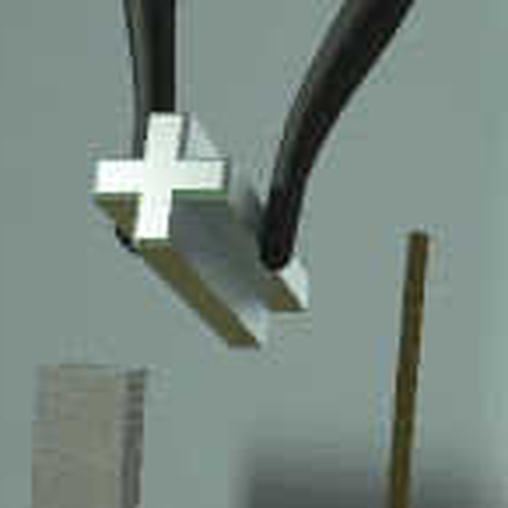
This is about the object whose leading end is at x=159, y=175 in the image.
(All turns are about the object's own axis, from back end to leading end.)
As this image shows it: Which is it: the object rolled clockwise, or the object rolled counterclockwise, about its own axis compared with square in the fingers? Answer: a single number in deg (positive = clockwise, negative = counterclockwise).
-6
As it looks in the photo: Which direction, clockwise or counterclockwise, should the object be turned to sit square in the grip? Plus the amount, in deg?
Clockwise, 6°
